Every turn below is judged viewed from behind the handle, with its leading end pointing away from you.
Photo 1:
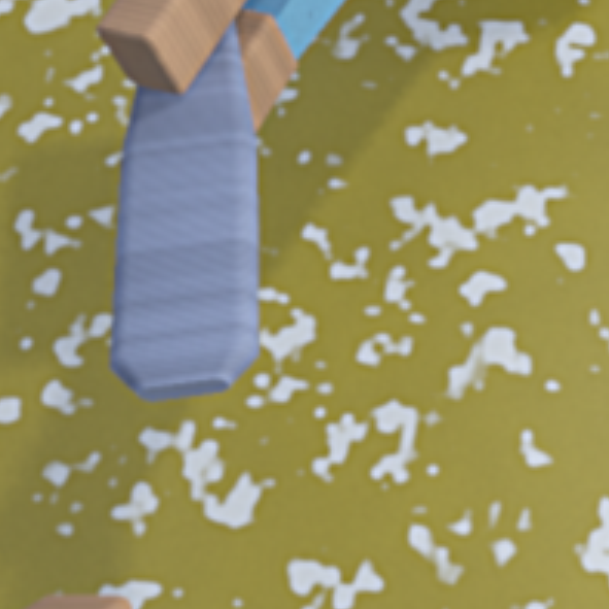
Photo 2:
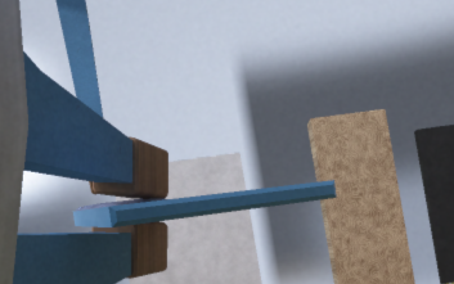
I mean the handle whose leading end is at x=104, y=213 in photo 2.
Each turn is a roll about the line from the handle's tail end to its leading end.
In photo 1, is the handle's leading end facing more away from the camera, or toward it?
Toward
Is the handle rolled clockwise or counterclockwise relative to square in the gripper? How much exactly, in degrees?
Counterclockwise, 9°
